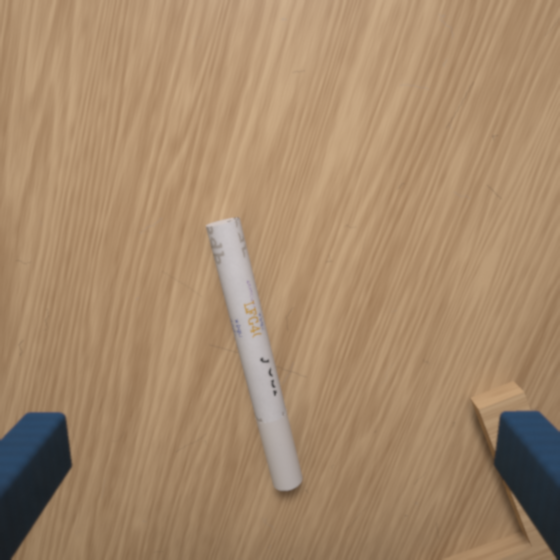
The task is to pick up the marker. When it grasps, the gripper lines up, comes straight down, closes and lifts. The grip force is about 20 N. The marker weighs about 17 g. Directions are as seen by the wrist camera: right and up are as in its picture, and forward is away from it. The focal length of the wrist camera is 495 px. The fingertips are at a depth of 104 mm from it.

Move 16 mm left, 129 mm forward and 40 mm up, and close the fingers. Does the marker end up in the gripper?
Yes.

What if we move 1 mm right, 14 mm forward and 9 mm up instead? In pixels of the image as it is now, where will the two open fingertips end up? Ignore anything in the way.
(99, 384) and (475, 383)
